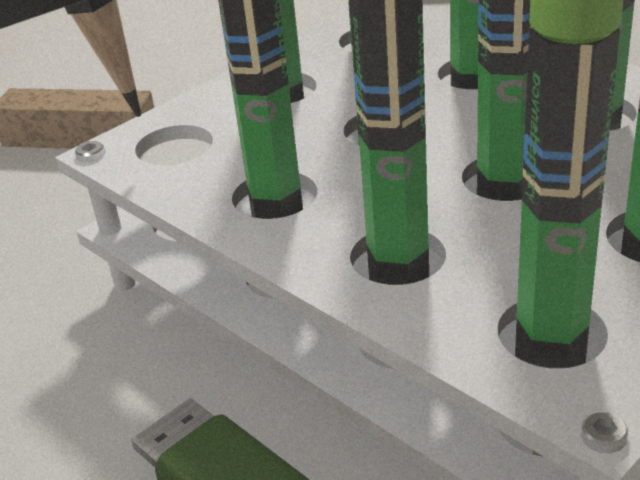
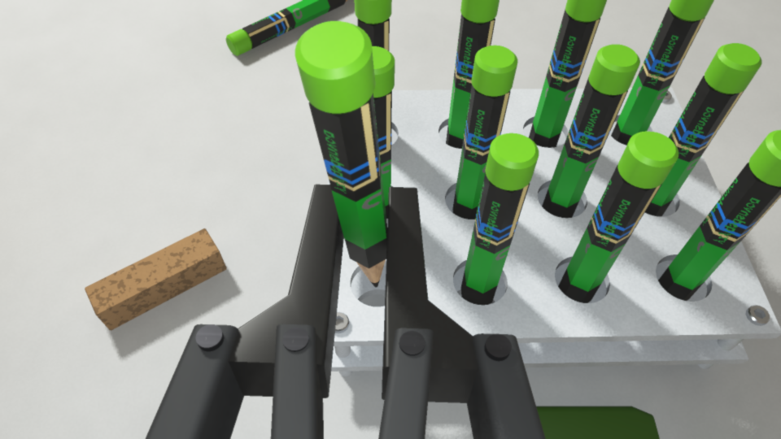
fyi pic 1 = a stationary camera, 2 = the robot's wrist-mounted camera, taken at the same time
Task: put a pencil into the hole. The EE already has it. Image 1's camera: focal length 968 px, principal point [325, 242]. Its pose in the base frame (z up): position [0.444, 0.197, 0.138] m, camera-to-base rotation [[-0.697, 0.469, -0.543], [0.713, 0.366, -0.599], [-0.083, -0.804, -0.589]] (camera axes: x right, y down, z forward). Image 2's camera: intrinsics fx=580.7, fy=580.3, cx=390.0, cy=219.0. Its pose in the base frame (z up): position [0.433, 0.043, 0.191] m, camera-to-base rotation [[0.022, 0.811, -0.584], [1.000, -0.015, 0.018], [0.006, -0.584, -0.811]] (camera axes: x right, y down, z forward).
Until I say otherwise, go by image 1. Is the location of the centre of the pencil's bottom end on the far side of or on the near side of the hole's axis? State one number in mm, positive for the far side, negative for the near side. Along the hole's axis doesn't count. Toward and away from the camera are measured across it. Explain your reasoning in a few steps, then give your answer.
Image 1: lower end at [138, 115], hole at [173, 144]
Image 2: lower end at [376, 285], hole at [377, 282]
Let g be the gap along the axis, d the offset away from image 1's camera, and s the offset to the right in image 1
s ≈ -5.8 mm
In image 1 it looks 7.0 mm out along the axis: 0.87 g + 0.49 d + 0.01 s = 7.0
In image 2 it looks -0.4 mm across the axis (right is positive): -0.84 d + 0.54 s = -0.4
Solving: g = 9.9 mm, d = -3.3 mm
So: -3.3
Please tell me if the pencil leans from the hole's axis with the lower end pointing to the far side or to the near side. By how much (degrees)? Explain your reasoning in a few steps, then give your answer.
Lower end at [138, 115]
20 mm back along its center line: [103, 29]
If it were straight, that would be at [118, 23]
The difference has a component of 1.4 px to the near side
At about 2.02 px/mm, that's 1.4 / 2.02 = 0.7 mm
Its back end leans asin(0.7 / 20) = 2° that way, so its lower end points to the far side
So: 2 degrees to the far side
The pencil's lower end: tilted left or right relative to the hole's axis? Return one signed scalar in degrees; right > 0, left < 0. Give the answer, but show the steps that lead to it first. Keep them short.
Lower end at [138, 115]
20 mm back along its center line: [103, 29]
If it were straight, that would be at [118, 23]
The difference has a component of 16.1 px left
At about 5.31 px/mm, that's 16.1 / 5.31 = 3.0 mm
Its back end leans asin(3.0 / 20) = 9° that way, so its lower end points right
So: 9
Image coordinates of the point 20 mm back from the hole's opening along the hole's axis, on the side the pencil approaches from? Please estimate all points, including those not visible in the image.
[156, 58]
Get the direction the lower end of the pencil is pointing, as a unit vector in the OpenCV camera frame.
[0.22, 0.74, 0.63]
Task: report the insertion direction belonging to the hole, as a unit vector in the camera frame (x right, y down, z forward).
[0.08, 0.80, 0.59]
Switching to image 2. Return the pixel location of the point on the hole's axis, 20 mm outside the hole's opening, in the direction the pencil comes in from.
[376, 246]
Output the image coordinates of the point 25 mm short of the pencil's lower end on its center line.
[369, 249]
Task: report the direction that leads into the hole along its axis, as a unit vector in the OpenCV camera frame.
[-0.01, 0.58, 0.81]
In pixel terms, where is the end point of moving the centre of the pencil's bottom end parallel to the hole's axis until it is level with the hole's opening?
[376, 301]
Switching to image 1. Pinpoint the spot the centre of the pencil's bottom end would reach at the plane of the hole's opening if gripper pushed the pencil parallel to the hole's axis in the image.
[148, 157]
